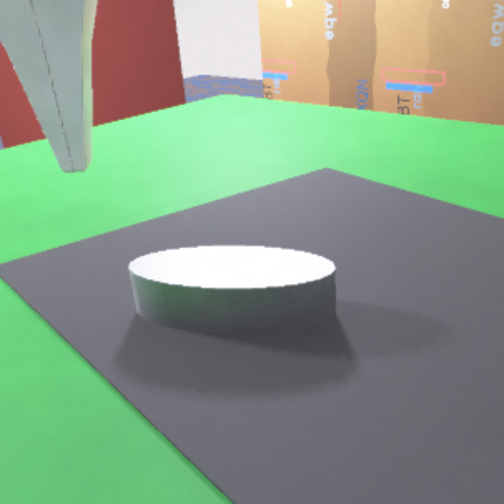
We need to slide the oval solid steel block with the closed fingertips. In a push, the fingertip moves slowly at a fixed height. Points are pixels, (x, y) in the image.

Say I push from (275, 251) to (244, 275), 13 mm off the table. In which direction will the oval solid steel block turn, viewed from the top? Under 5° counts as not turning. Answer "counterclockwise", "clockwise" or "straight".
straight
